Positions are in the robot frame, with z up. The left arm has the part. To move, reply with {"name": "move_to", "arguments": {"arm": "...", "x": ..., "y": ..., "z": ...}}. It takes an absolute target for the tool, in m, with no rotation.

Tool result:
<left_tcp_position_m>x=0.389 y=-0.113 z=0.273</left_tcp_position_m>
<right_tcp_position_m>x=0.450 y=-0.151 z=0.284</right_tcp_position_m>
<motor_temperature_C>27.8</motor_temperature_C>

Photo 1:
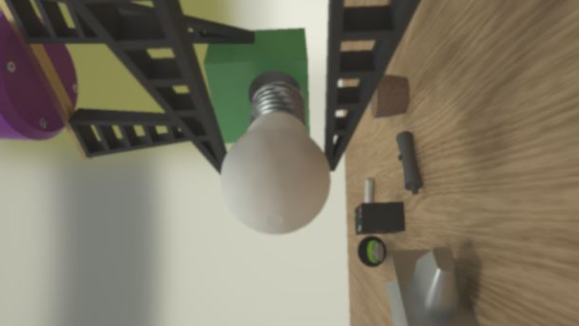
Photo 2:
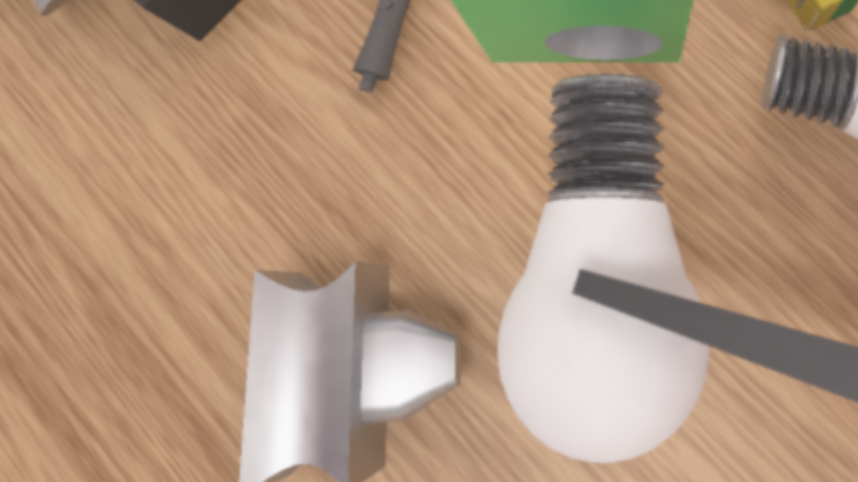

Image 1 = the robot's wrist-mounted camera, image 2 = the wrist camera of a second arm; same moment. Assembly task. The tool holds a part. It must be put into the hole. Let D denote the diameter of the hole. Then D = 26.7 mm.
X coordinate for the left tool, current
0.389
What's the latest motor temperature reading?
27.8 C
